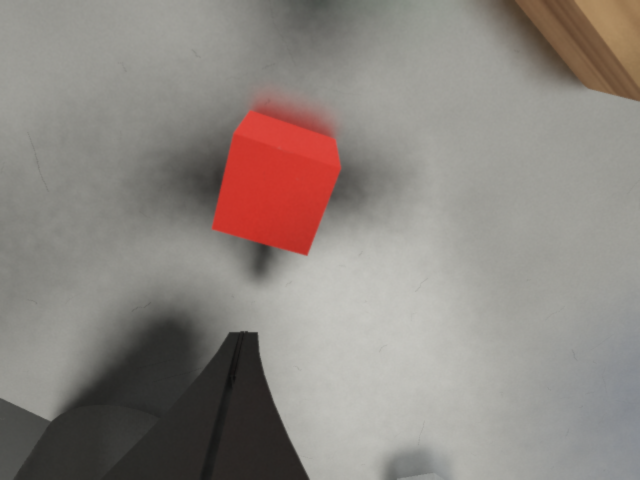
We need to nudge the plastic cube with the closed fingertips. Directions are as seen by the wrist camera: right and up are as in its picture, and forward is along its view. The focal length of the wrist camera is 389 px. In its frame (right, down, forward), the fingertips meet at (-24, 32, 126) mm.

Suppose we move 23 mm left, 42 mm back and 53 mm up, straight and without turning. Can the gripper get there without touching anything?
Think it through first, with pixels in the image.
Path of the gripper's tip: (245, 337) to (102, 142)
Height above the table: 17 mm to 27 mm
Nothing is in the way.
Answer: Yes

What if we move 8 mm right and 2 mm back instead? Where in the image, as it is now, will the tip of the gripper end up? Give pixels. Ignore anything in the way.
(267, 339)

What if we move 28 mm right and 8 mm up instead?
(330, 311)

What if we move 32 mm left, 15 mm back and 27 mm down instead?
(122, 446)
